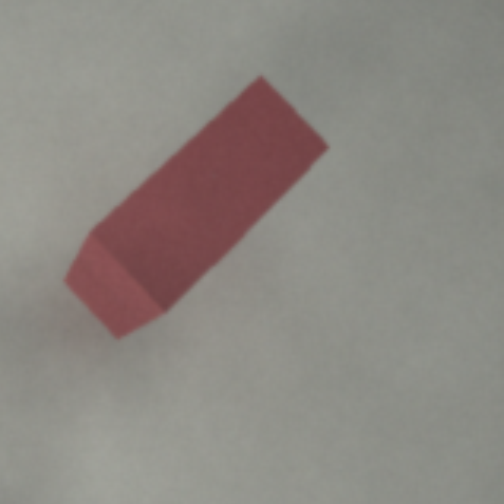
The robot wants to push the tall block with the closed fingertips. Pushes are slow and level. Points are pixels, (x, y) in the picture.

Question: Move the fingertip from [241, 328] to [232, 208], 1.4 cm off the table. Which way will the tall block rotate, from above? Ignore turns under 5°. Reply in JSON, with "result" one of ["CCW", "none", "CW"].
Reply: {"result": "CCW"}
